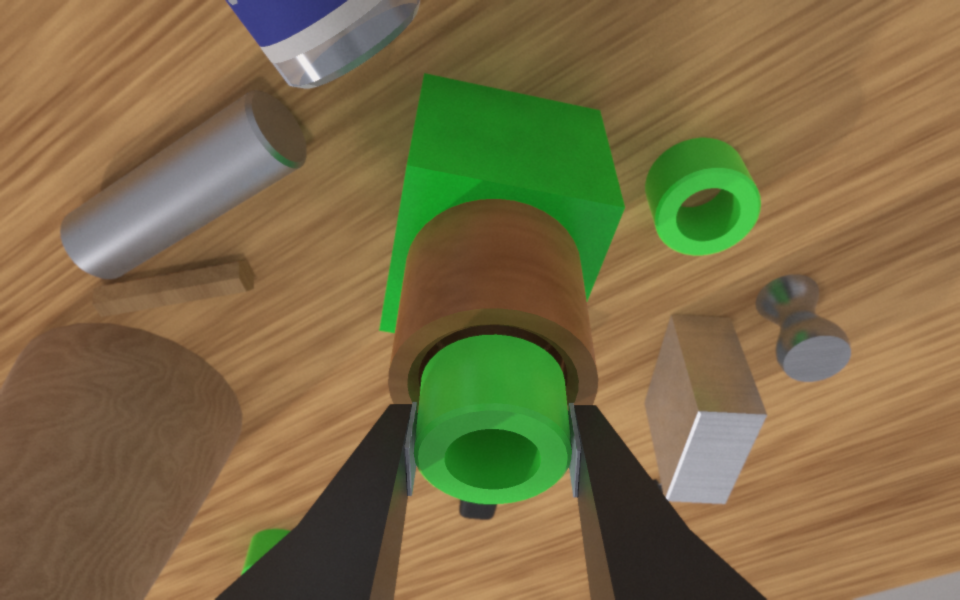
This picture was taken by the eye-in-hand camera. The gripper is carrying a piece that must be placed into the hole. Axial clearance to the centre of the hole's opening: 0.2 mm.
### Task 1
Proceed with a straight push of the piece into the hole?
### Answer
Yes. It's lined up and straight, so push it straight in.

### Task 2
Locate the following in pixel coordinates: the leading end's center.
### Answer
(492, 387)

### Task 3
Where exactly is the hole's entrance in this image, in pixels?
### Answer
(492, 387)

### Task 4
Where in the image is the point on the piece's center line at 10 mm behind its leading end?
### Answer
(492, 427)

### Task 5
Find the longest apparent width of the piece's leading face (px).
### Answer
143 px

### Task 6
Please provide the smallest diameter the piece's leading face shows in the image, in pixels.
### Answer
99 px

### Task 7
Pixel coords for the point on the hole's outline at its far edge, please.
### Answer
(492, 436)

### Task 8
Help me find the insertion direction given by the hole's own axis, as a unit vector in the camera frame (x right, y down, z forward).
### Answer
[0.02, -0.64, 0.77]

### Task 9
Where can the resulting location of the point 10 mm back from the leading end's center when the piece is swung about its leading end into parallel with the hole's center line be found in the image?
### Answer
(492, 427)

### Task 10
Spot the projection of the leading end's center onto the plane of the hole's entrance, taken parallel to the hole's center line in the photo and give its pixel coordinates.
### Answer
(492, 387)
